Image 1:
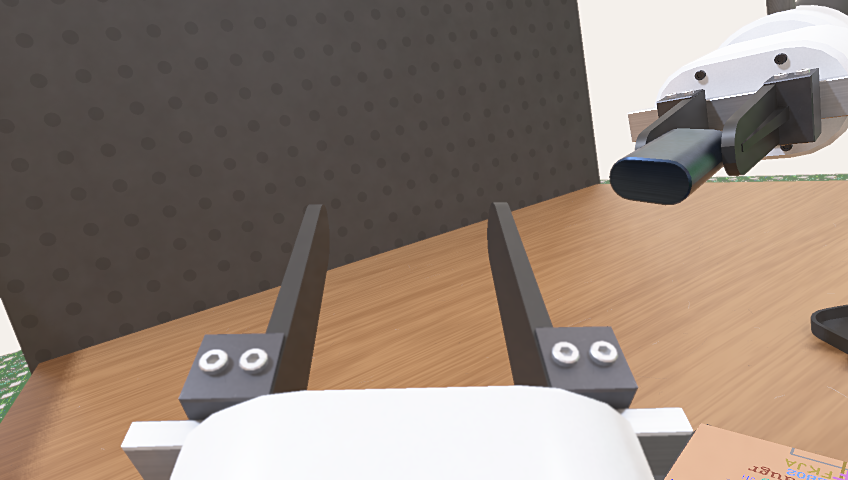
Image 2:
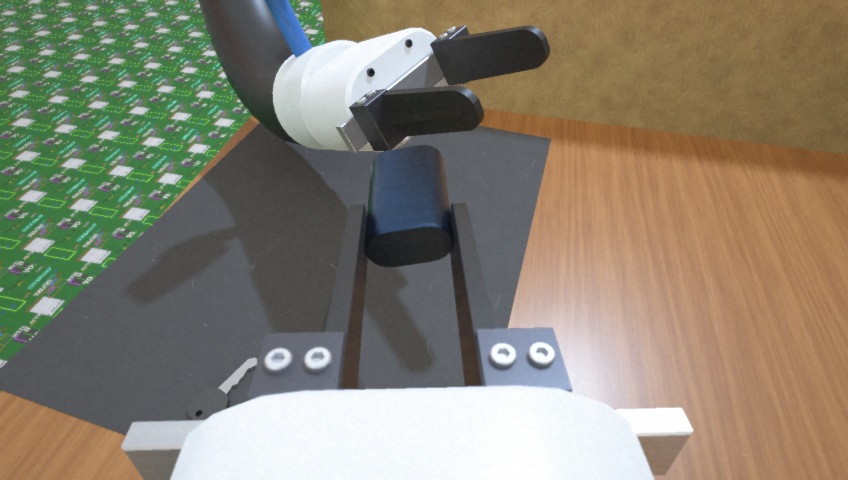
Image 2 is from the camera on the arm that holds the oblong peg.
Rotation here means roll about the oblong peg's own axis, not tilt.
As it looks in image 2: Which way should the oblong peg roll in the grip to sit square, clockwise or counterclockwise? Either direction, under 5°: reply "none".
Clockwise
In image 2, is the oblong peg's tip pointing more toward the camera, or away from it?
Away
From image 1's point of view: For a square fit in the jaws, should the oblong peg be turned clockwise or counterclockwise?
Counterclockwise
